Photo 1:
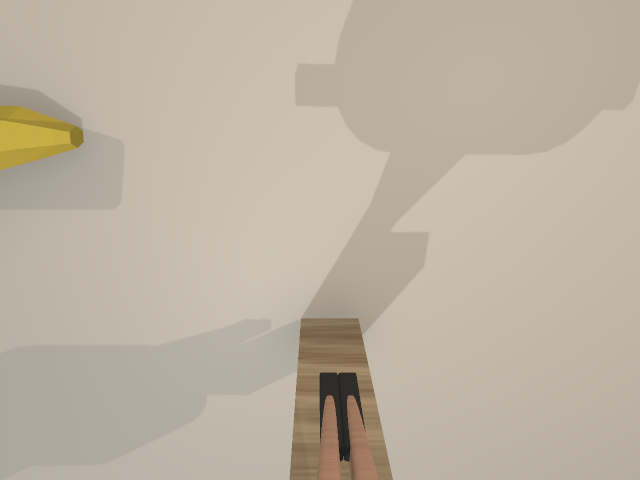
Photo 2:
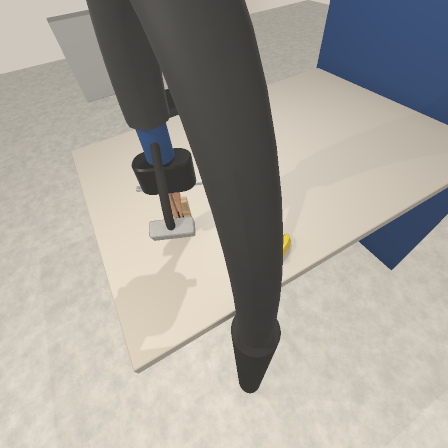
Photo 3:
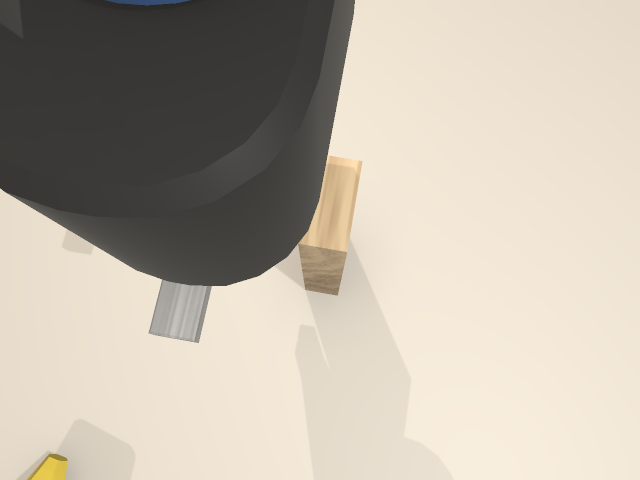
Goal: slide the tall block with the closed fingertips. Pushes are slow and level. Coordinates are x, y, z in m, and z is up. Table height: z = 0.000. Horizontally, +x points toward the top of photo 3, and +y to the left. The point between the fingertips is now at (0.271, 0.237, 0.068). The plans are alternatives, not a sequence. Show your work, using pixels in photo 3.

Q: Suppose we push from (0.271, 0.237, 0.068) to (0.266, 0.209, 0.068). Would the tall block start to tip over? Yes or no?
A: Center of mass: (328, 237)
Path: (269, 219) to (330, 229)
The push is 0.068 m up, and the edge of the base is 0.009 m past the center of mass.
Tipping takes table friction over about 0.1, and most tables have more.
Answer: Yes

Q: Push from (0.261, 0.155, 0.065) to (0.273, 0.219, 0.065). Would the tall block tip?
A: Center of mass: (328, 237)
Path: (448, 241) to (308, 217)
The push is 0.065 m up, and the edge of the base is 0.010 m past the center of mass.
Tipping takes table friction over about 0.2, and most tables have more.
Answer: Yes
